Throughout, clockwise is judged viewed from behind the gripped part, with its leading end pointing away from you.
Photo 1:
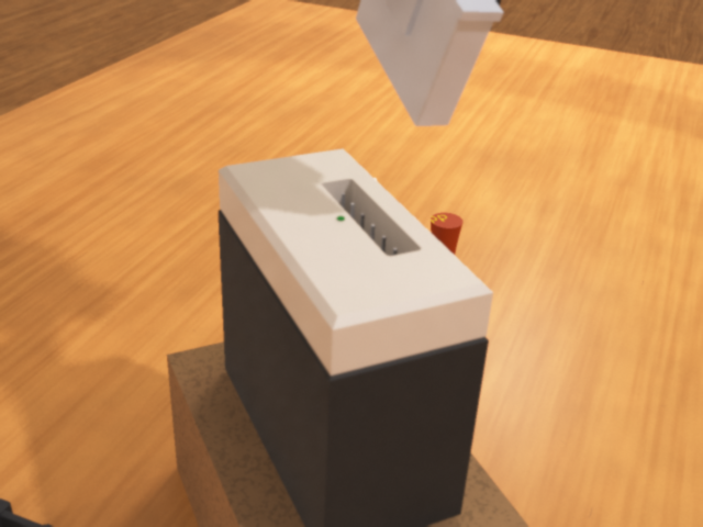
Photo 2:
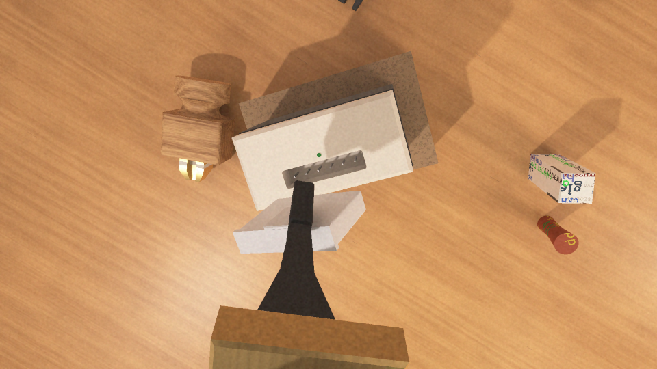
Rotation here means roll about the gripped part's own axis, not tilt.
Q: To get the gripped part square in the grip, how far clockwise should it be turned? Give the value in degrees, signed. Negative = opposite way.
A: 28.6
